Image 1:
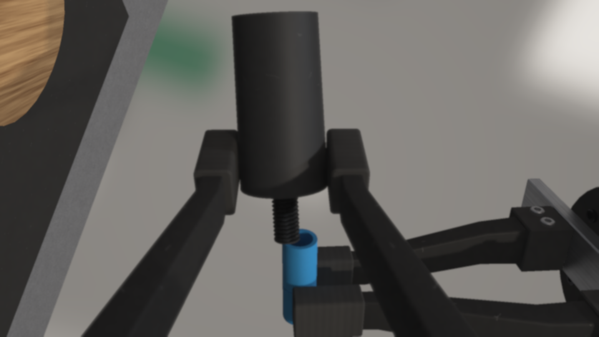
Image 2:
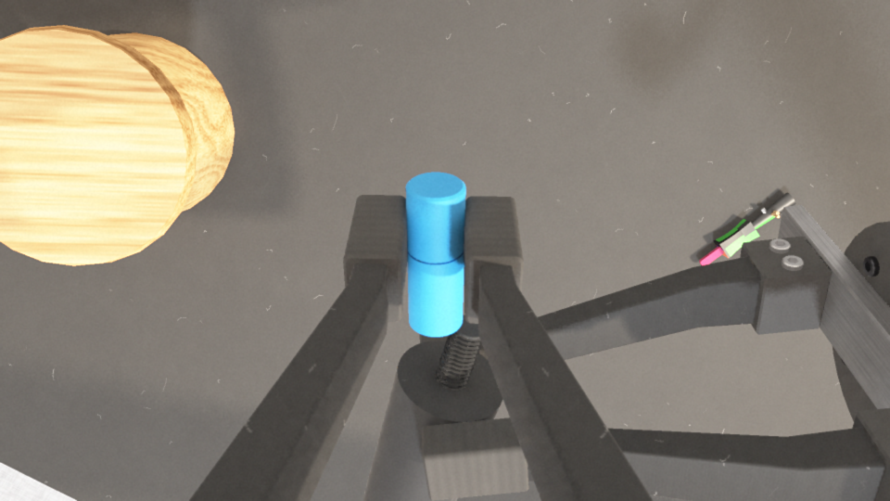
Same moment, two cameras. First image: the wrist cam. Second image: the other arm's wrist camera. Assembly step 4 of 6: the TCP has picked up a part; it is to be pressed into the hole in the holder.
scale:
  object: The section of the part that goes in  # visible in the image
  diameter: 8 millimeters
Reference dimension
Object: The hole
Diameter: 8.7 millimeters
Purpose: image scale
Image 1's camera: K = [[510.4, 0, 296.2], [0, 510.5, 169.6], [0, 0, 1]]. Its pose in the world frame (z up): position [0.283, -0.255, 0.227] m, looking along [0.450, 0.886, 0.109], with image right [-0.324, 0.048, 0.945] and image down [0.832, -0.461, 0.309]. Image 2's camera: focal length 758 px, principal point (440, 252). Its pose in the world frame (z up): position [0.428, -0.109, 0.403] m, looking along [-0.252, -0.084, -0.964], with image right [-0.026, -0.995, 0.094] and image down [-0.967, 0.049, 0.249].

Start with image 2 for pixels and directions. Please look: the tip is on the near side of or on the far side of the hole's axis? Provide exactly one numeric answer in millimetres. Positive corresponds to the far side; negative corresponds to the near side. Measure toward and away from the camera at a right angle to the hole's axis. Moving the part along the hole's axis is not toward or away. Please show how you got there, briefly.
Image 2: tip at (470, 325), hole at (435, 319)
Image 1: tip at (287, 239), hole at (299, 238)
Let g be the gap along the axis, d the offset away from image 2's camera, and s the offset to the right in image 2
s ≈ 7.5 mm
In image 2 it looks 1.3 mm out along the axis: 0.79 g - 0.62 d + 0.02 s = 1.3
In image 1 it looks -3.8 mm across the axis (right is positive): -1.0 d + 0.08 s = -3.8
Solving: g = 4.9 mm, d = 4.4 mm
Answer: +4.4
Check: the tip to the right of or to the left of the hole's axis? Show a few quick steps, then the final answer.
Tip at (470, 325), hole at (435, 319)
Gap along the axis ≈ 5.0 mm
Pushed straight in, it lands at (470, 307)
Its miss has a component of 35.1 px right
Scale that way ≈ 4.68 px/mm
Offset = 35.1 / 4.68 = 7.5 mm
Answer: Right
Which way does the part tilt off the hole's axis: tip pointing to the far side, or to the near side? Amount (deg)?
Near side, 2 degrees
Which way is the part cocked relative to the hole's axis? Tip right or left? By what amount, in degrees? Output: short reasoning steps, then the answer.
Tip at (470, 325)
50 mm back along its center line: (418, 469)
If it were straight, that would be at (465, 479)
The difference has a component of 46.4 px left
At about 3.9 px/mm, that's 46.4 / 3.9 = 11.9 mm
Its back end leans asin(11.9 / 50) = 14° that way, so its tip points right
Answer: Right, 14 degrees
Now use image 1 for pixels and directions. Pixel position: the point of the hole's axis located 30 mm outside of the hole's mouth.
(300, 153)
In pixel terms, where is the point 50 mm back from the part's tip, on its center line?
(277, 70)
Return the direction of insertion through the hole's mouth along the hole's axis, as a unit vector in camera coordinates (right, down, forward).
[0.00, 0.89, 0.46]
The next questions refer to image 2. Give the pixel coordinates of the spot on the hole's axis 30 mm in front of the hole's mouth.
(435, 421)
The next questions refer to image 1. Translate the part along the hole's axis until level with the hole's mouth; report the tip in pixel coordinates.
(287, 253)
